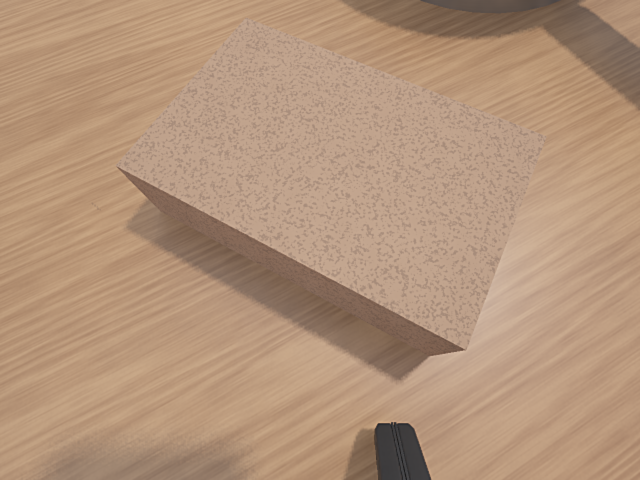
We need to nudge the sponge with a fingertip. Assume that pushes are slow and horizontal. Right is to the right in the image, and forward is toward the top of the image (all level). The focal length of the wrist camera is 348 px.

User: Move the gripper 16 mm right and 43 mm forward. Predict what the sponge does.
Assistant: It slides, and turns counterclockwise by about 20° (seen from above).

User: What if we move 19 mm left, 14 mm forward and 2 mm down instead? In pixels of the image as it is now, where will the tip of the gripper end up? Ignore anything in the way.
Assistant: [318, 368]
